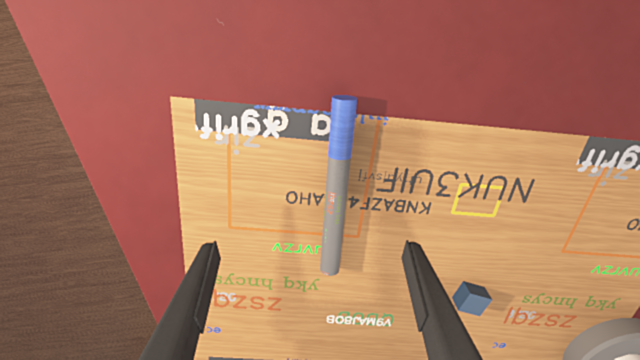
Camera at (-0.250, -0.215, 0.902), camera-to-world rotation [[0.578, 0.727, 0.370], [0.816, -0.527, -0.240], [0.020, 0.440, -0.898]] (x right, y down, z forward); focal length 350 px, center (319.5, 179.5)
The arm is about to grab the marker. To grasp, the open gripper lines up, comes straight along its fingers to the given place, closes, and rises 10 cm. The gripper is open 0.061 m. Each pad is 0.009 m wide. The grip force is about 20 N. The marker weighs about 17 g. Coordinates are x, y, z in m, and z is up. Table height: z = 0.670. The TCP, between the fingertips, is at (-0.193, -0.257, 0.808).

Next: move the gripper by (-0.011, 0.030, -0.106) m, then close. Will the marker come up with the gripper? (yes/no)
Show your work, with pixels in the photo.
Open fingertips: (289, 95) and (396, 96)
Their height above the table: 0.032 m
Way in: clear.
Between the pads: nothing. They close 0.058 m to the side of it.
Answer: no

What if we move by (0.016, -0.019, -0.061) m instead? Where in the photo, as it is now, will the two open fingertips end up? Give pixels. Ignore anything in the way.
(241, 214) and (359, 214)

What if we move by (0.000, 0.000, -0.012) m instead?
(226, 229) and (395, 229)
